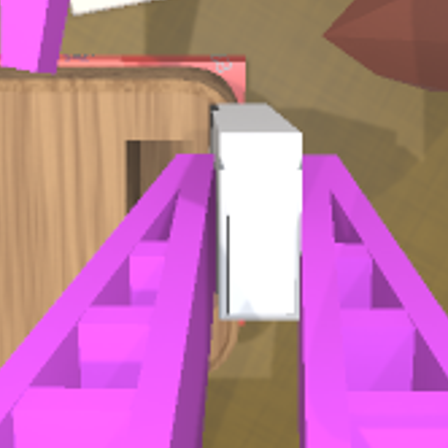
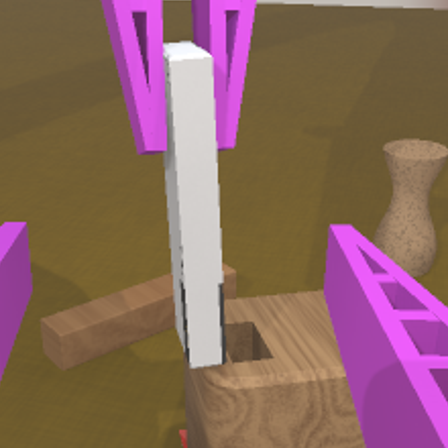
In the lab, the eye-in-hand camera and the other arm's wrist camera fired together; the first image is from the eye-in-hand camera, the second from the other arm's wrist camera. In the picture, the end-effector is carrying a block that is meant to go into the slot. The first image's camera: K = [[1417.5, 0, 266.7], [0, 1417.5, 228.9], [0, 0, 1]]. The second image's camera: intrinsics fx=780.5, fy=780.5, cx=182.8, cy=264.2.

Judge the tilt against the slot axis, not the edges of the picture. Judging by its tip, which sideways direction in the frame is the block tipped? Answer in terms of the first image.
Left
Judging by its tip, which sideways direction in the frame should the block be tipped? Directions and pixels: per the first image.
Right
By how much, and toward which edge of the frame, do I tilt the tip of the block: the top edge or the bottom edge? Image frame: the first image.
1.8° toward the top edge
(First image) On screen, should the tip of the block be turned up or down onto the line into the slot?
up
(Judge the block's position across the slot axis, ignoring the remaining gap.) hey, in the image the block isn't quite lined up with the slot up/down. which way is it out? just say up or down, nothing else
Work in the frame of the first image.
up
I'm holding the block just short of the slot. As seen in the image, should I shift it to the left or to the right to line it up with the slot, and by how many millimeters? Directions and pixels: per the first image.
To the left, 11.2 mm
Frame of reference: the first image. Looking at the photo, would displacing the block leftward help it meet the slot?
Yes
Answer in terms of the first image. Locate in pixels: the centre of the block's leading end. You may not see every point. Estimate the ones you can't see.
(237, 167)
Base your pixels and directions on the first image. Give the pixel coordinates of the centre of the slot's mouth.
(159, 208)
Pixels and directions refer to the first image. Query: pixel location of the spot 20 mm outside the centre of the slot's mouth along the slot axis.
(150, 231)
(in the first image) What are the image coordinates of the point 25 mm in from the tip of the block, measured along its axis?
(244, 185)
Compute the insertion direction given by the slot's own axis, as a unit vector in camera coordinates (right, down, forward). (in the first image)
[-0.02, -0.16, 0.99]
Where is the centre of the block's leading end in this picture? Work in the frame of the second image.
(200, 347)
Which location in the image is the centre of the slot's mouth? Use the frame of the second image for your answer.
(242, 341)
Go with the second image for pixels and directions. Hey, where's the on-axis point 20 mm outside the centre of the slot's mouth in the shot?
(242, 260)
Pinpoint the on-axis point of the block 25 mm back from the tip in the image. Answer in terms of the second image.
(194, 243)
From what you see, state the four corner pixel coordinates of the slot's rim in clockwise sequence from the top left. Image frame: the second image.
(214, 325), (252, 321), (274, 358), (232, 363)
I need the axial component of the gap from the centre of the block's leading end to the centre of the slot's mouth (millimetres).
2.7 mm
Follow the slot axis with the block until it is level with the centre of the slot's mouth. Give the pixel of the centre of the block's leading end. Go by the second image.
(201, 358)
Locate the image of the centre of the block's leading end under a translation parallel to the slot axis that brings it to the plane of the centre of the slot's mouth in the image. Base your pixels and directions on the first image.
(237, 165)
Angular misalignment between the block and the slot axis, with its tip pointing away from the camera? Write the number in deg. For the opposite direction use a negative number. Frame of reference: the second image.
2.2
